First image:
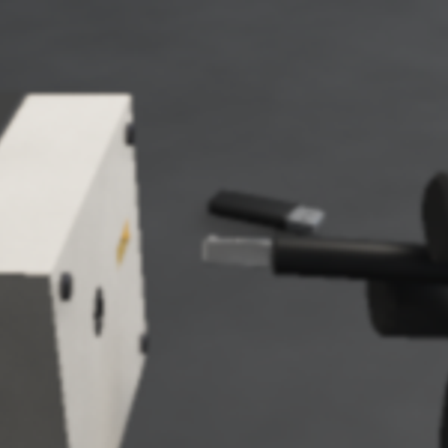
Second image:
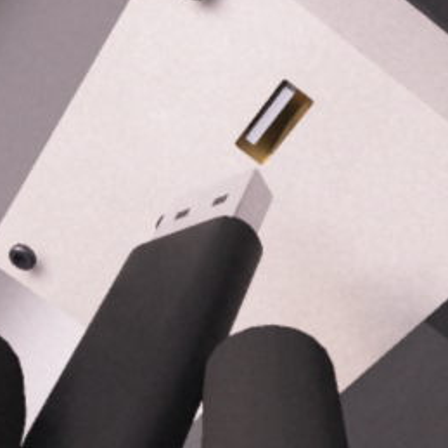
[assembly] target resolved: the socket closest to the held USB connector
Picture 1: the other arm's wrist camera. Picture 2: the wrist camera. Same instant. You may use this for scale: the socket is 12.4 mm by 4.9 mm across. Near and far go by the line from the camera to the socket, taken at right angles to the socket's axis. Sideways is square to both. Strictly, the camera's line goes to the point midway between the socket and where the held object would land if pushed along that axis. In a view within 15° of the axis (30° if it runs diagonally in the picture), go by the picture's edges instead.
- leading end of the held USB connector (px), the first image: (206, 250)
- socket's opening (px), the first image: (123, 244)
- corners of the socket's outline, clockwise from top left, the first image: (128, 216), (129, 239), (118, 272), (116, 248)
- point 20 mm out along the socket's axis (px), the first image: (231, 247)
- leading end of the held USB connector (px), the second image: (223, 197)
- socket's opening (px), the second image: (273, 123)
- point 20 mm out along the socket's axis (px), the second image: (224, 205)
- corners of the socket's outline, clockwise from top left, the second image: (284, 77), (315, 101), (262, 166), (233, 144)
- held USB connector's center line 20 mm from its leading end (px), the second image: (174, 296)
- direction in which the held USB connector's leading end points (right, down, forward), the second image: [0.27, -0.65, 0.71]
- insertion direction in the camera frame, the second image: [0.32, -0.64, 0.70]
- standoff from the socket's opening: 16 mm
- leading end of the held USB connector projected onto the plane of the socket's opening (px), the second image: (261, 133)
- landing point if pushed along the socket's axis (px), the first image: (120, 248)
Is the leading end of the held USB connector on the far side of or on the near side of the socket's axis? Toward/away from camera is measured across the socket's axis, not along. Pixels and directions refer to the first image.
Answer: near side
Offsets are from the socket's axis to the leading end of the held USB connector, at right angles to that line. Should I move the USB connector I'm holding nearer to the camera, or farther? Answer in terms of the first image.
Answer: I should move it farther.
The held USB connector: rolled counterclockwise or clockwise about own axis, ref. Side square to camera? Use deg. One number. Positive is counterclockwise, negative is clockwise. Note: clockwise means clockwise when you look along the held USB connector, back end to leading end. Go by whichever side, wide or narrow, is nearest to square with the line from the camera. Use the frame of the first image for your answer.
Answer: 1
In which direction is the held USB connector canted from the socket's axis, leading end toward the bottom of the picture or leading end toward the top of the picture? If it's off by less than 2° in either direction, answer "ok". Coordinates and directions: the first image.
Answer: ok
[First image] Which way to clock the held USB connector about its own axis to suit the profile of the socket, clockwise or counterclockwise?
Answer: counterclockwise
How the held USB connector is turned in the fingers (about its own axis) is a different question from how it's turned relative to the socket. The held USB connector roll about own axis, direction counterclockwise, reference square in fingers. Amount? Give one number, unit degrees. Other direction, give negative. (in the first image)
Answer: 32
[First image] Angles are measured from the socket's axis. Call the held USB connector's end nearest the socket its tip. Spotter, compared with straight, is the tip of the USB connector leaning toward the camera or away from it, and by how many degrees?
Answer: Toward the camera, 3°
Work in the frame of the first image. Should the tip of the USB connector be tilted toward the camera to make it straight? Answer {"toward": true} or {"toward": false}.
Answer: {"toward": false}
